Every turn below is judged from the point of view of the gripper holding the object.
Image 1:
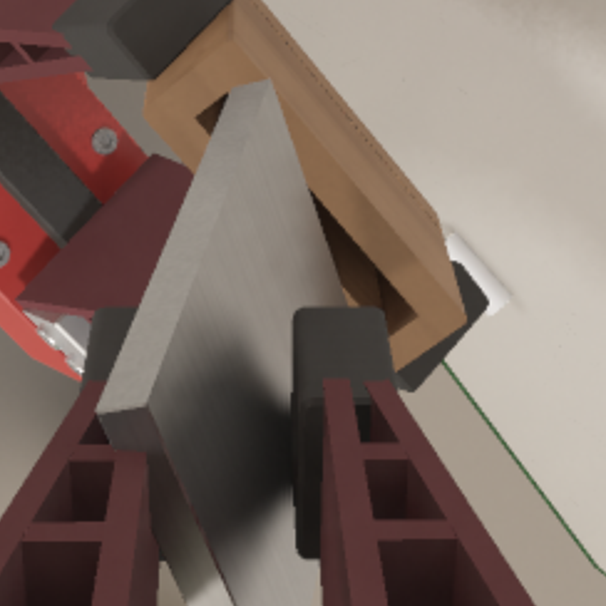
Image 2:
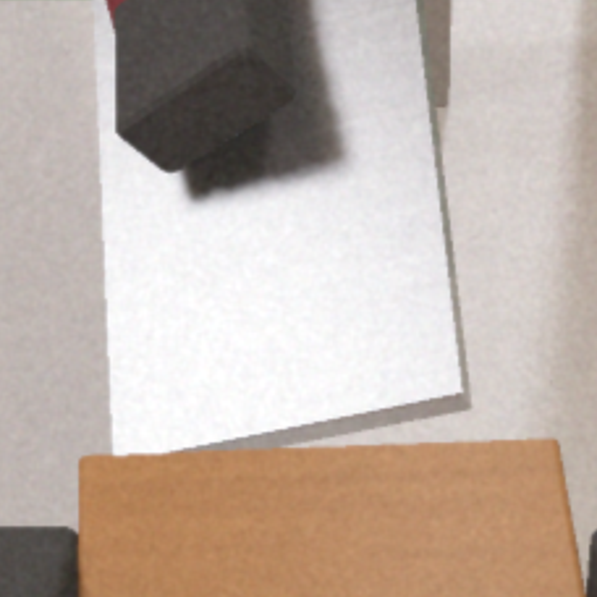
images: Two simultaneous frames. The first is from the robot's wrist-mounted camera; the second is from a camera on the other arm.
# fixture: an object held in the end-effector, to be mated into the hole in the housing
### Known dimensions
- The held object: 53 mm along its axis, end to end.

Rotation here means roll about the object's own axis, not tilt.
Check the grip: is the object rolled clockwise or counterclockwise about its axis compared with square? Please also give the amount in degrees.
18.6° counterclockwise
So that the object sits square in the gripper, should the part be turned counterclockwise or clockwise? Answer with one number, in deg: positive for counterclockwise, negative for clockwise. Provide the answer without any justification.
-18.6
